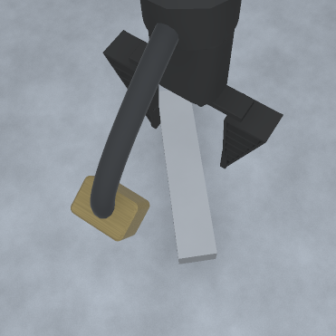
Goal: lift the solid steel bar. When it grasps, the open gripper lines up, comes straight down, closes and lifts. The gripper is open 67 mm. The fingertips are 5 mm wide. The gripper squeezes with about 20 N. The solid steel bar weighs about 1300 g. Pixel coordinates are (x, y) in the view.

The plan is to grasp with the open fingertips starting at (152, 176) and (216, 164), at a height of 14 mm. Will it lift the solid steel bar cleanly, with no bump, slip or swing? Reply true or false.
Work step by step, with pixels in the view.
Way in: clear.
The fingers overlap it by 10 mm from their tips.
Width at the pads: 36 mm
Once gripped, the pads press on it head-on.
Weight: about 1300 g
Center of mass: (184, 170), 1 mm horizontally from the middle of where it's gripped
The pads can hold that.
Answer: true
